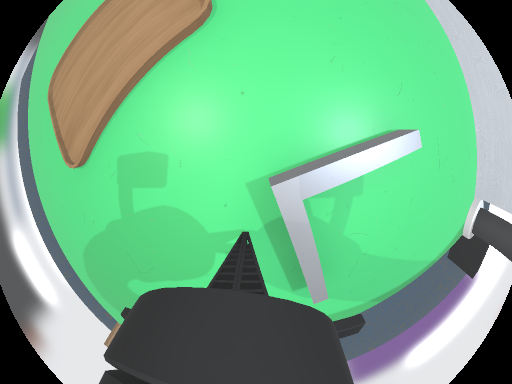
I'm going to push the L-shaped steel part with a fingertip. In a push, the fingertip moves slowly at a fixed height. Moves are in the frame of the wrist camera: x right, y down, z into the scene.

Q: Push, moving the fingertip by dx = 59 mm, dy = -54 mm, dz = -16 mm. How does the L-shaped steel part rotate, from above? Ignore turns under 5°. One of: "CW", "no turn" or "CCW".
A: CW
